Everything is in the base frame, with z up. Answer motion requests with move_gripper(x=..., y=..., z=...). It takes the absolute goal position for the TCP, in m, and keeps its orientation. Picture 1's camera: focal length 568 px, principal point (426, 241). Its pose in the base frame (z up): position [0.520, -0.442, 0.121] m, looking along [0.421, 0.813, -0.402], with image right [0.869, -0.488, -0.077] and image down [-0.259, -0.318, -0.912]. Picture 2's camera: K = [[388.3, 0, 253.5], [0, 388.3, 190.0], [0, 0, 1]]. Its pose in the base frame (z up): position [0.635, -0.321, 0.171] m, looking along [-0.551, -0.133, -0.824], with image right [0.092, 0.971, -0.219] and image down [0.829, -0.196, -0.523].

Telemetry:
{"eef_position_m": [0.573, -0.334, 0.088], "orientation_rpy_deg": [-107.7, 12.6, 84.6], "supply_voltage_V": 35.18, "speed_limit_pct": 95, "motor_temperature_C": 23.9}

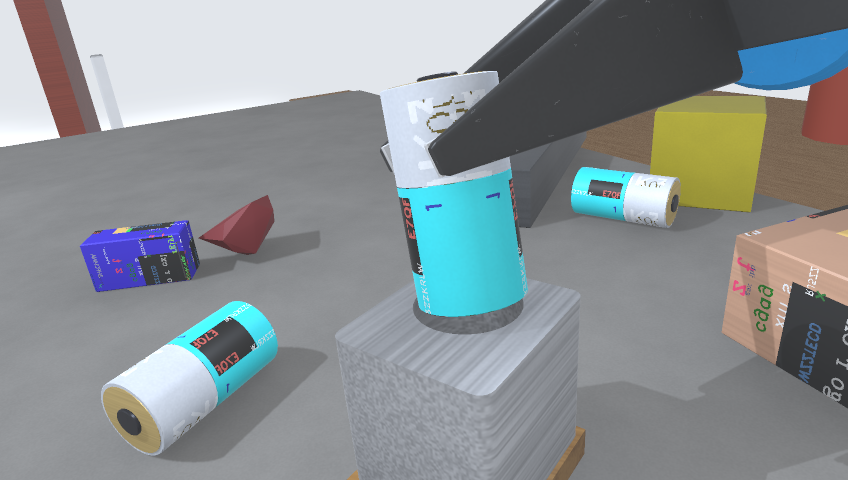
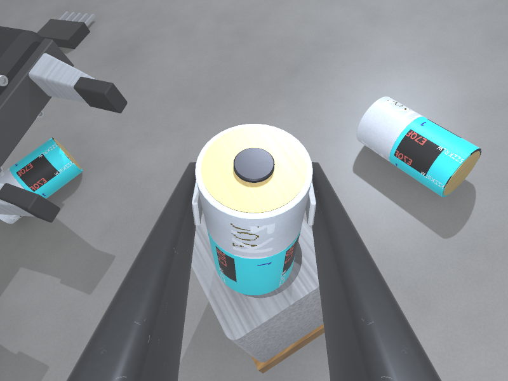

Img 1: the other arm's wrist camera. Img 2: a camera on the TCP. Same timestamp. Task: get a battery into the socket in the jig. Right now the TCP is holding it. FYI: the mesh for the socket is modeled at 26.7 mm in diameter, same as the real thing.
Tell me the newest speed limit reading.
95%
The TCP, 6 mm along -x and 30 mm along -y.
move_gripper(x=0.567, y=-0.364, z=0.088)
